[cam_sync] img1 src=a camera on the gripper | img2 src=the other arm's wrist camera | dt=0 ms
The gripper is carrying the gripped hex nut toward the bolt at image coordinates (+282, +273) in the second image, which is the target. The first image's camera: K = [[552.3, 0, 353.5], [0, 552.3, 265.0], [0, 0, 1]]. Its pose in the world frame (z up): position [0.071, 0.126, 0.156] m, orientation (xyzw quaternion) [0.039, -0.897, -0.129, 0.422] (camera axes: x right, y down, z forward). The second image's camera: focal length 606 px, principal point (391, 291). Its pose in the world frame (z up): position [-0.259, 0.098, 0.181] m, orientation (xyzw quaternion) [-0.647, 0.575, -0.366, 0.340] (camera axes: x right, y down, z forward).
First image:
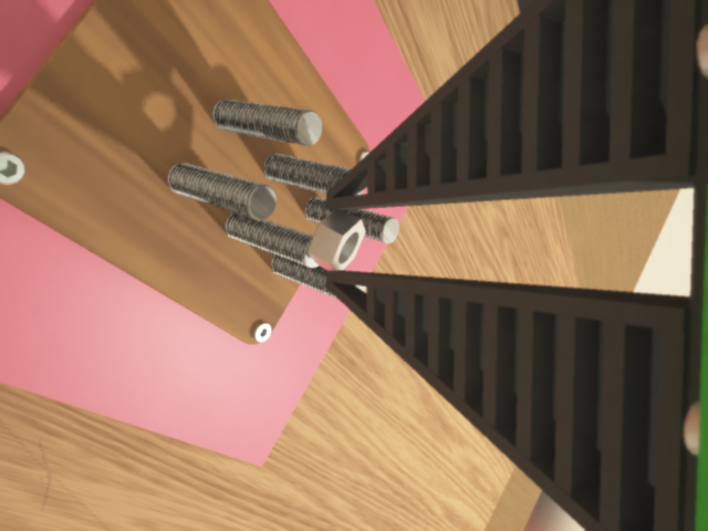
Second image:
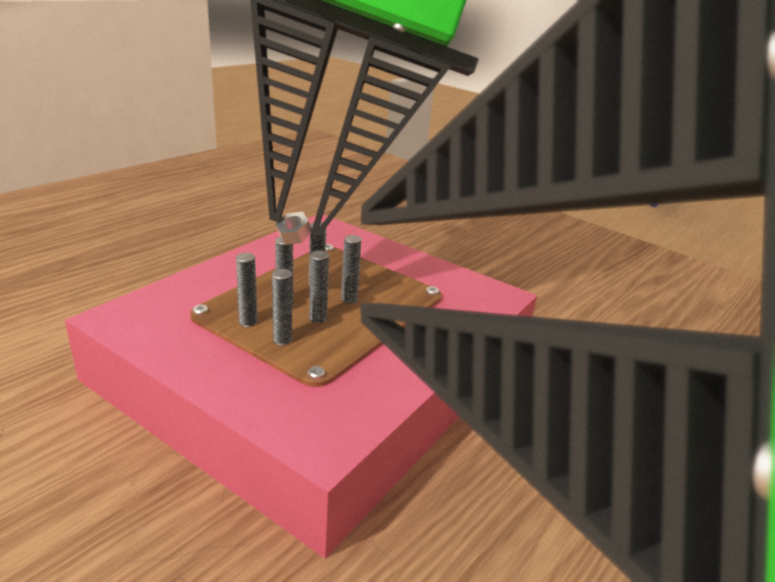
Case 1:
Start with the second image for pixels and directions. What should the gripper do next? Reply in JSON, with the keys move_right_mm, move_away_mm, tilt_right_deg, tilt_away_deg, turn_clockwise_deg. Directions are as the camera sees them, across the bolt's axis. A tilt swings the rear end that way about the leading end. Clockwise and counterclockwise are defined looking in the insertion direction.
{"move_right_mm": -5.8, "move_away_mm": -29.5, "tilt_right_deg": 17, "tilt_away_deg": 14, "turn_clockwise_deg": 0}
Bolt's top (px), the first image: (391, 230)
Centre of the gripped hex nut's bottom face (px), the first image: (325, 234)
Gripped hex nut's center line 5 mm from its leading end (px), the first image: (342, 244)
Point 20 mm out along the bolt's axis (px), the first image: (451, 248)
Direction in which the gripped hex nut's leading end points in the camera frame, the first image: [-0.83, -0.47, 0.30]
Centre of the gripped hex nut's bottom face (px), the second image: (296, 234)
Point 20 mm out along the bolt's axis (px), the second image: (281, 225)
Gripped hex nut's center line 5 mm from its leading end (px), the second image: (292, 225)
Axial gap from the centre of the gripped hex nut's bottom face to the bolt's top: 3 mm
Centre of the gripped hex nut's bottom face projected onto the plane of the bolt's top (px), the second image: (296, 240)
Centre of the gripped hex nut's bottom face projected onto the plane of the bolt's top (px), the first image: (317, 232)
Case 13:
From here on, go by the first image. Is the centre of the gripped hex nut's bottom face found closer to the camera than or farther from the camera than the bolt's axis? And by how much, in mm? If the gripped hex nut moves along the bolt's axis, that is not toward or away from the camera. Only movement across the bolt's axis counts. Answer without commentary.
Closer, 29 mm
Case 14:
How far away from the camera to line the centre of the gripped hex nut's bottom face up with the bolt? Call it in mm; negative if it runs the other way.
29
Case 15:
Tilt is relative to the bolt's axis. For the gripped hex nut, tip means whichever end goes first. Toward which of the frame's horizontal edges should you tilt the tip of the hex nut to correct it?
Toward the bottom edge
